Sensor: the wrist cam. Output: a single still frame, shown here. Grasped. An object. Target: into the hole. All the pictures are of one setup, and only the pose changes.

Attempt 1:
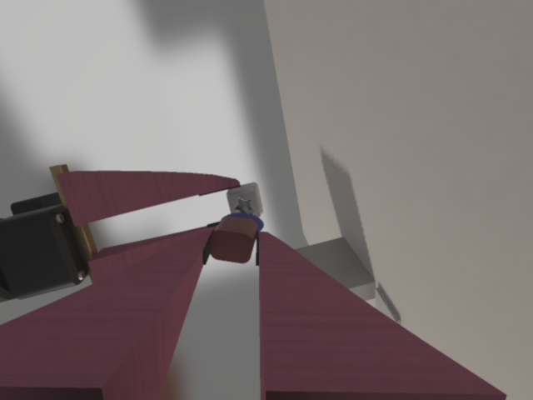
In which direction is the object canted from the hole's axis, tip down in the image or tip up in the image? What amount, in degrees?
1.2° up

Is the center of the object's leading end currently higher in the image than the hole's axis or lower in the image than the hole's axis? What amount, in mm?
2 mm lower

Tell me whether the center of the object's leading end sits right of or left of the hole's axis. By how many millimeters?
2 mm right
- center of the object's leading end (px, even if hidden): (247,212)
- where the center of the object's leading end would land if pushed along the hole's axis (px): (247,209)

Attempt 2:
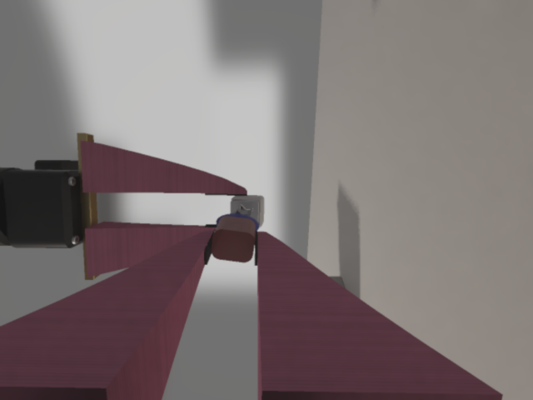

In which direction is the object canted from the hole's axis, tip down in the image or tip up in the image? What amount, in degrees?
5.4° up

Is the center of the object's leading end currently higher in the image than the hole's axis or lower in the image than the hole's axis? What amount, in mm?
2 mm higher

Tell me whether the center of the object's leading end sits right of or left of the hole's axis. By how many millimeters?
1 mm left
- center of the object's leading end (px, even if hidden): (239,213)
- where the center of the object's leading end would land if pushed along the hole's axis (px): (242,211)

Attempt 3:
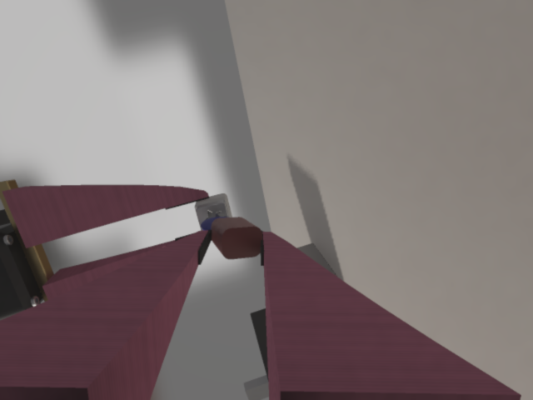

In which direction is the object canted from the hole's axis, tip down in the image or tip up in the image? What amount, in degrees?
2.2° down

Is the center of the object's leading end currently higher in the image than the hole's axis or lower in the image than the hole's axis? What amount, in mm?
1 mm higher

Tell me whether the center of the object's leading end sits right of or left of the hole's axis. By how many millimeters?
1 mm right
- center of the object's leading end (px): (214,218)
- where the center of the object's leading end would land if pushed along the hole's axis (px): (214,216)

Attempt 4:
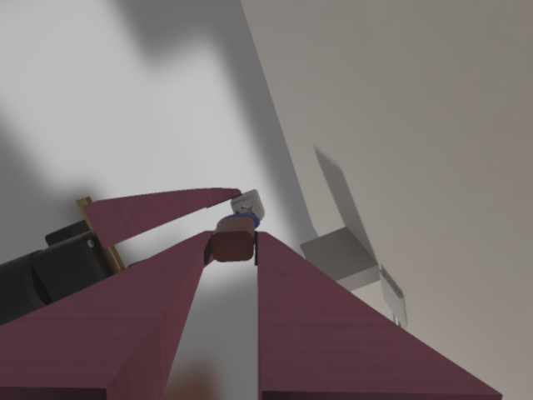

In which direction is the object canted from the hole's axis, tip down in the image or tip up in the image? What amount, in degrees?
0.5° up

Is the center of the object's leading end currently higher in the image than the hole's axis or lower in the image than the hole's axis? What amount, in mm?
7 mm higher

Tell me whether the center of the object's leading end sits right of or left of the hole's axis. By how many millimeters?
2 mm left
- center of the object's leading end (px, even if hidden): (241,213)
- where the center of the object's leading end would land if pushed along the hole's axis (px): (243,202)
